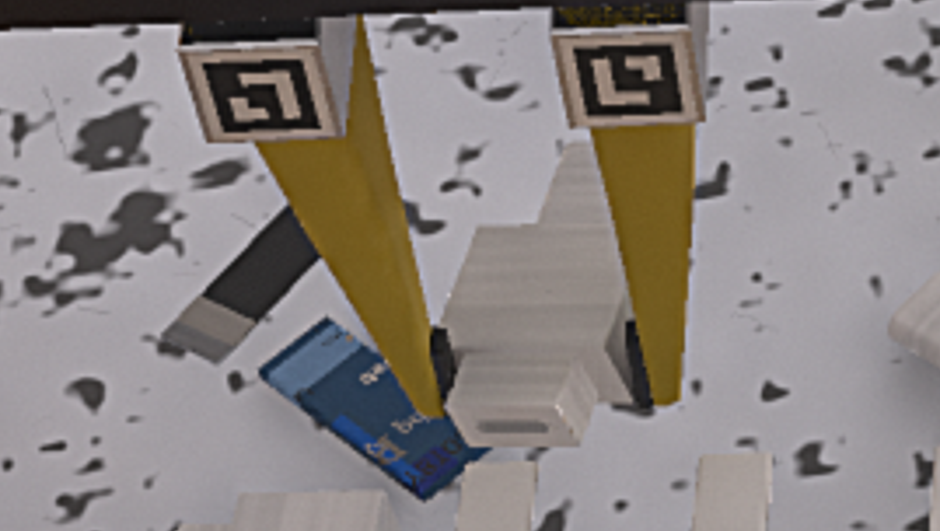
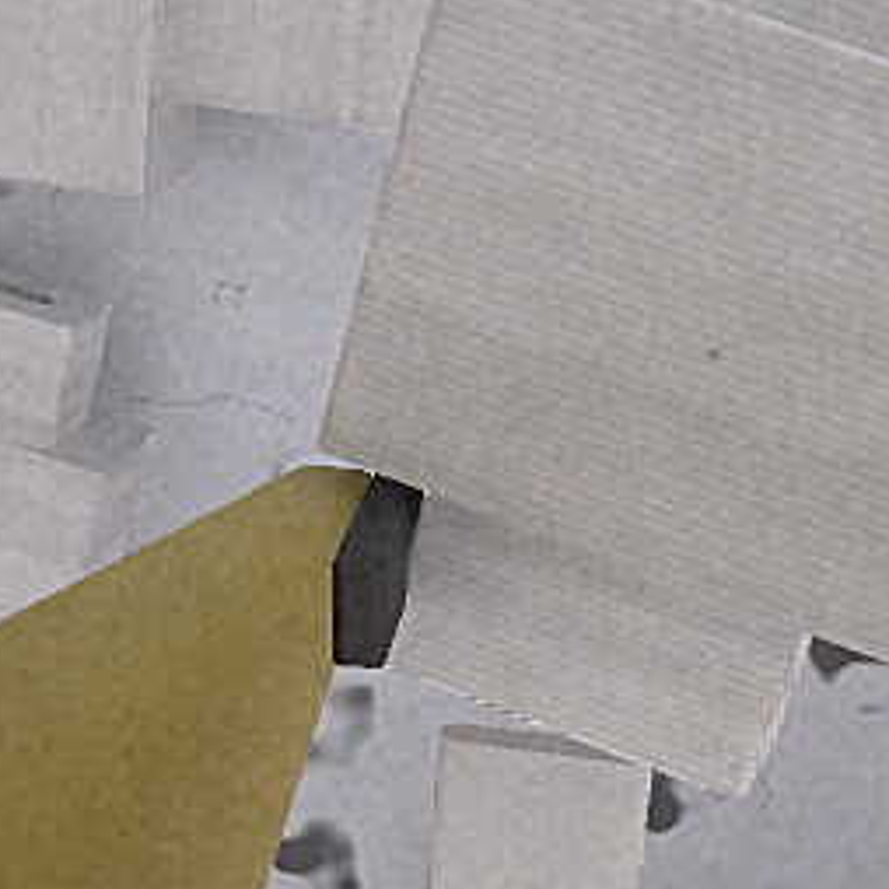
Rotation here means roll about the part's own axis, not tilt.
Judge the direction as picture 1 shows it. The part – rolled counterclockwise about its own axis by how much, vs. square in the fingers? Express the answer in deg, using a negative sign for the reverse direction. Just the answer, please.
13

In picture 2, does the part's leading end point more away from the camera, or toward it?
away

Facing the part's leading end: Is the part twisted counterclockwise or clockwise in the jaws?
counterclockwise
